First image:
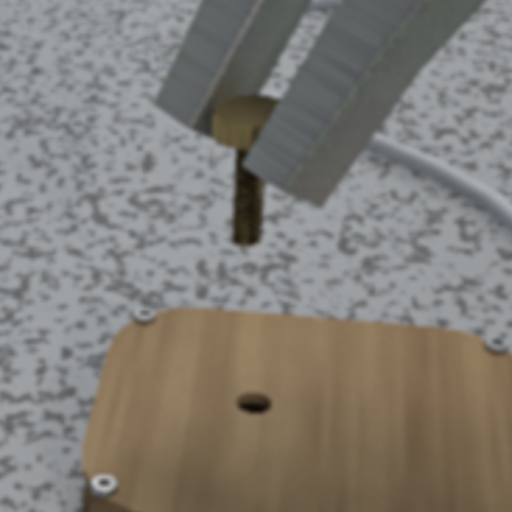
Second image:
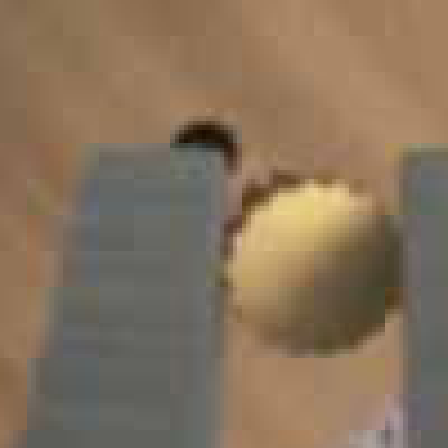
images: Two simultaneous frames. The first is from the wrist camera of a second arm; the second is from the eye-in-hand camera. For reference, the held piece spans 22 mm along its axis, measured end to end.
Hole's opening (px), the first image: (254, 403)
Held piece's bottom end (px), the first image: (246, 240)
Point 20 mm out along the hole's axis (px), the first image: (265, 308)
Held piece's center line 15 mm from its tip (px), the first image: (251, 152)
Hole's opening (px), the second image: (204, 155)
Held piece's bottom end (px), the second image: (271, 202)
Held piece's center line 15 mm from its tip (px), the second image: (302, 248)
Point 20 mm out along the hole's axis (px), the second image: (217, 202)
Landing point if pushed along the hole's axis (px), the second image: (242, 126)
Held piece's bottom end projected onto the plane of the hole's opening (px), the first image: (230, 399)
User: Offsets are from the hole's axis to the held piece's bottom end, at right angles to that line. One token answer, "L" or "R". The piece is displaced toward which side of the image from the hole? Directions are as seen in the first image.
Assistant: L
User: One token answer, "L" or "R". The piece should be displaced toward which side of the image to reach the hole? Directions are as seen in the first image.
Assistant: R
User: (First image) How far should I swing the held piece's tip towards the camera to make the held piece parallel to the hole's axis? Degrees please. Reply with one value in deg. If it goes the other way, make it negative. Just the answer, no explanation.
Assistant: -2.4
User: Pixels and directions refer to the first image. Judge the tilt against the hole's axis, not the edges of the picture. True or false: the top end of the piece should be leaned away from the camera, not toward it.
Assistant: False
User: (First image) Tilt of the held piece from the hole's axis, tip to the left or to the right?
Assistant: Right
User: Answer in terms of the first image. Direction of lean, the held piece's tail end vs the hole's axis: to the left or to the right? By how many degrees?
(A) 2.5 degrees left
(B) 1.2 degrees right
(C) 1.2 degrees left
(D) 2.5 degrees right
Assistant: A
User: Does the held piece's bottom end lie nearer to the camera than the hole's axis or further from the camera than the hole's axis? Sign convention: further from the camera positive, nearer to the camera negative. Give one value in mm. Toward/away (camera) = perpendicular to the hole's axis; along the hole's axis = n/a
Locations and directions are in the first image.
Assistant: 0.4
